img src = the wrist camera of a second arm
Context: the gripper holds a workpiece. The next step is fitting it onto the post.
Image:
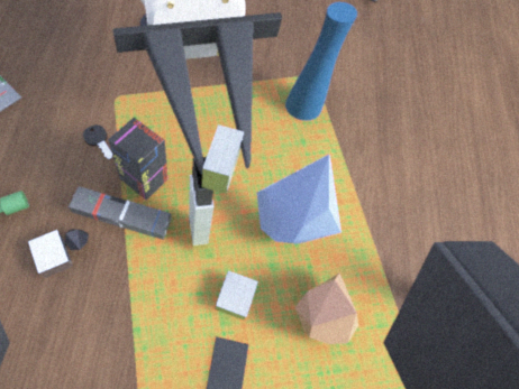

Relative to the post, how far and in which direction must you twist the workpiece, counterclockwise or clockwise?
Twist it 26.2° counterclockwise.
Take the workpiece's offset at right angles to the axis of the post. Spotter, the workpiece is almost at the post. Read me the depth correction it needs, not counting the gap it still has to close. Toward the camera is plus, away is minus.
+2.4 mm
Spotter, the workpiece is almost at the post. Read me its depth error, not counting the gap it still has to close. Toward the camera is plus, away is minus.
-2.4 mm
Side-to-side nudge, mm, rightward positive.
-10.6 mm
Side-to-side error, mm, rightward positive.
10.6 mm
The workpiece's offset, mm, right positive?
10.6 mm
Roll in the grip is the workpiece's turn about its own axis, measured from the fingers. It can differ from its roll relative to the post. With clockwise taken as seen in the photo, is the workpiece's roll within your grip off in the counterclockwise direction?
No
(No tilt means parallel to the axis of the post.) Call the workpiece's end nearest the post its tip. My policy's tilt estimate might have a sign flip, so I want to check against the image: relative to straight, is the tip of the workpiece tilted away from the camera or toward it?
The tip is tilted away from the camera.
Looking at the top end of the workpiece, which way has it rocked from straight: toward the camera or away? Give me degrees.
Toward the camera, 3.8°
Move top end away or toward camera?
away
